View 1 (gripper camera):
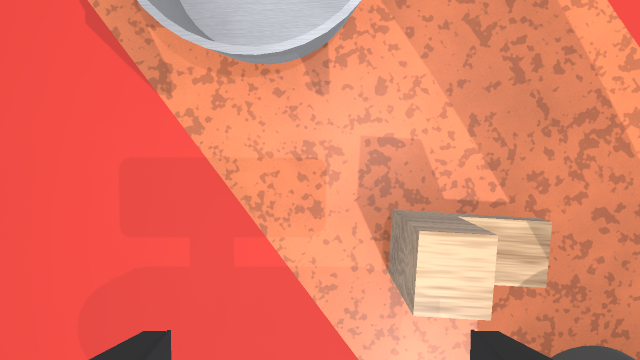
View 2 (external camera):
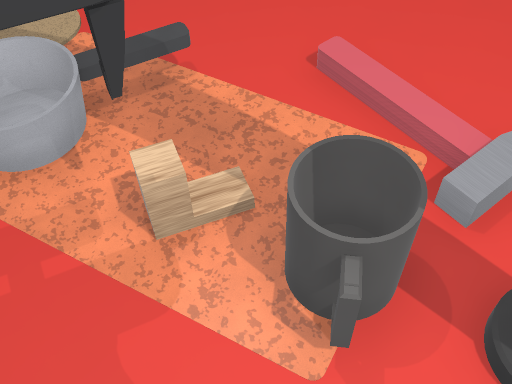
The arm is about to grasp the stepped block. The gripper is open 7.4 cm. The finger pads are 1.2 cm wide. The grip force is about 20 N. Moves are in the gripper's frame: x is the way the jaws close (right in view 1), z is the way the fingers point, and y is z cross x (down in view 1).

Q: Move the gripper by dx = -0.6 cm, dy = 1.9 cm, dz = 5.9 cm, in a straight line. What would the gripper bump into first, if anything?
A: Nothing

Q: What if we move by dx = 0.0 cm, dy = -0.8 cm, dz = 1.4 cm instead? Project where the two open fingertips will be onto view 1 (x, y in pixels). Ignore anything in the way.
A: (188, 301) and (453, 301)

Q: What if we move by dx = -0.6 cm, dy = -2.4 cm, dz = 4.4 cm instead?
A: (196, 227) and (410, 227)
